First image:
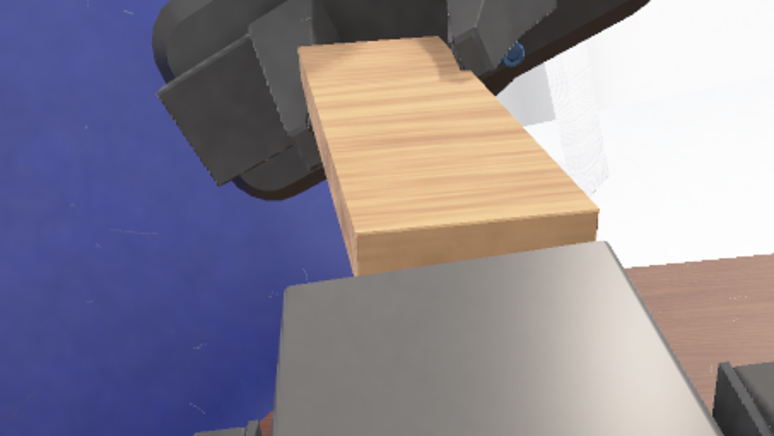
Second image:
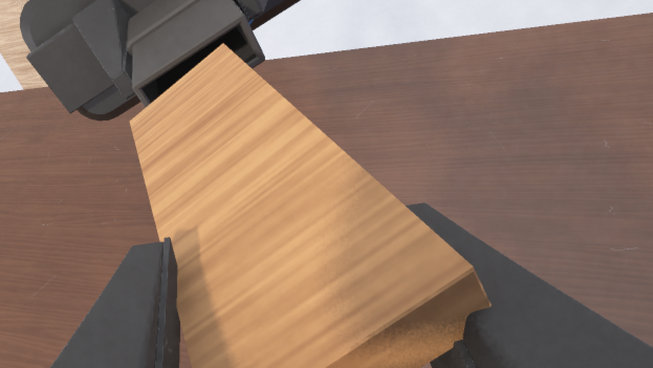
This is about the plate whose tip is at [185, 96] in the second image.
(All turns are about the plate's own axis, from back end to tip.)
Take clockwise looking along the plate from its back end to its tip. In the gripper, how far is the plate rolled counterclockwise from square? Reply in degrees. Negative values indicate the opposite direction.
26

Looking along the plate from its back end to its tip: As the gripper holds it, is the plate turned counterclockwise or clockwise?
counterclockwise

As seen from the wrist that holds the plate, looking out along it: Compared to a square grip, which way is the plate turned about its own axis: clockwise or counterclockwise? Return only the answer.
counterclockwise

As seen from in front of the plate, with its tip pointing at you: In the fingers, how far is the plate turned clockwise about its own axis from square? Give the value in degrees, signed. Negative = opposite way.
26
